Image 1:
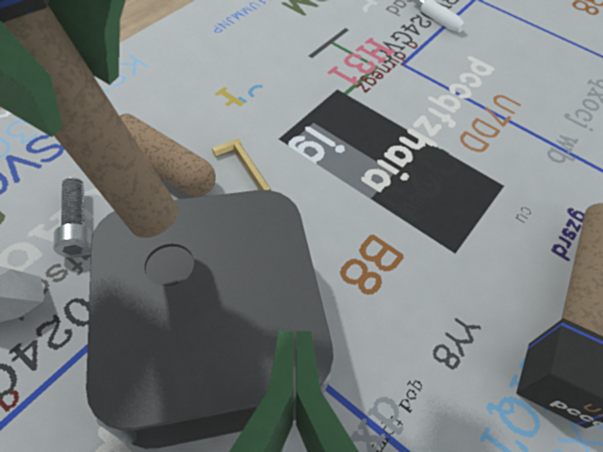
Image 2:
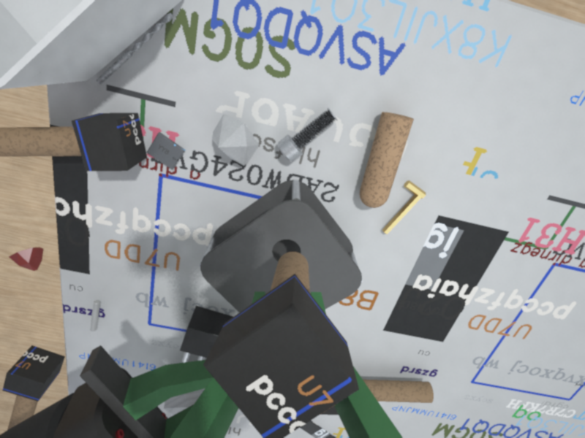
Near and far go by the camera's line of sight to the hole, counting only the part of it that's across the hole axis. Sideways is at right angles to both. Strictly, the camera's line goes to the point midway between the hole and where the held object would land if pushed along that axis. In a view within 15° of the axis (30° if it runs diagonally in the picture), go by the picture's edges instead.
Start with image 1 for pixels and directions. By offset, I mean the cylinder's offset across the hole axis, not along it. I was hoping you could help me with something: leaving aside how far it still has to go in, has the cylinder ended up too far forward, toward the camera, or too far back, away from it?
back

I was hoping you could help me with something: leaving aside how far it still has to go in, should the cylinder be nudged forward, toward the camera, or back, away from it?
forward

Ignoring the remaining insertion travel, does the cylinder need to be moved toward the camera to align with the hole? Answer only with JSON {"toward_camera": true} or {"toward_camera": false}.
{"toward_camera": true}

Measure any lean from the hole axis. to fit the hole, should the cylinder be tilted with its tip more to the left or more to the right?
left

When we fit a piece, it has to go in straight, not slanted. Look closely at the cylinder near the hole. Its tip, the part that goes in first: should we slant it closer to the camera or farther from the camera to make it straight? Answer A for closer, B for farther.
B

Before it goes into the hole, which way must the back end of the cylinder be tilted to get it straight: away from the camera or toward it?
The back end must be tilted 12.2° toward the camera.

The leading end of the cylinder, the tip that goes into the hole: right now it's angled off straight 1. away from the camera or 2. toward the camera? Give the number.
2
